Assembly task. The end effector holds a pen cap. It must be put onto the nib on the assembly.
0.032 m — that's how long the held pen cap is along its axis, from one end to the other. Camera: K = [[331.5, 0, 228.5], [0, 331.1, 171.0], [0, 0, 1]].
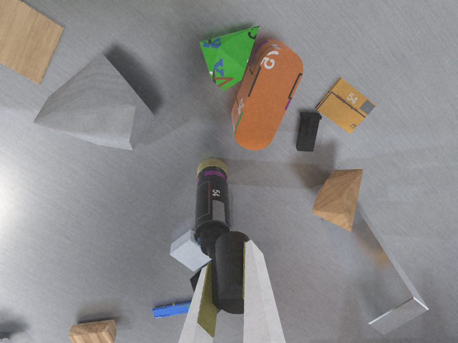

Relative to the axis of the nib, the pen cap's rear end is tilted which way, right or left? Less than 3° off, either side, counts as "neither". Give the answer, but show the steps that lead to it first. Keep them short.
Leading end at (232, 244)
30 mm back along its center line: (238, 294)
If it were straight, that would be at (237, 295)
The difference has a component of 1.7 px right
At about 2.47 px/mm, that's 1.7 / 2.47 = 0.7 mm
Its rear end leans asin(0.7 / 30) = 1° that way, so its leading end points left
So: neither
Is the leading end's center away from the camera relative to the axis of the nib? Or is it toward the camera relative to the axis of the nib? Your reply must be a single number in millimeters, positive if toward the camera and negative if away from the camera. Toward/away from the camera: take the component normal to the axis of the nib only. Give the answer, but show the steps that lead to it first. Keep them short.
Leading end at (232, 244), nib at (213, 256)
Gap along the axis ≈ 0.4 mm
Pushed straight on, it lands at (232, 244)
Its miss has a component of 11.0 px toward the camera
Scale that way ≈ 1.51 px/mm
Offset = 11.0 / 1.51 = 7.3 mm
So: 7.3
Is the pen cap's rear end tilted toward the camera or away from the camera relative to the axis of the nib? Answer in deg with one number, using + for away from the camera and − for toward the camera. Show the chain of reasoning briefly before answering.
If it were straight, the pen cap would be seen about 43° from end-on
It's seen about 42° from end-on
Its rear end leans 43 - 42 = 1° toward the camera, so its leading end points away from the camera
So: -1
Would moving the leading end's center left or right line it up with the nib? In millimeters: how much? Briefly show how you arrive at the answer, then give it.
Leading end at (232, 244), nib at (213, 256)
Gap along the axis ≈ 0.4 mm
Pushed straight on, it lands at (232, 244)
Its miss has a component of 20.2 px right
Scale that way ≈ 2.04 px/mm
Offset = 20.2 / 2.04 = 9.9 mm
So: 9.9 mm left
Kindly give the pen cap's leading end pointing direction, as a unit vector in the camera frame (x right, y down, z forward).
[-0.07, -0.49, 0.87]
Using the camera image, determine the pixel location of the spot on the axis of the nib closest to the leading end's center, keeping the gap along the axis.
(213, 256)
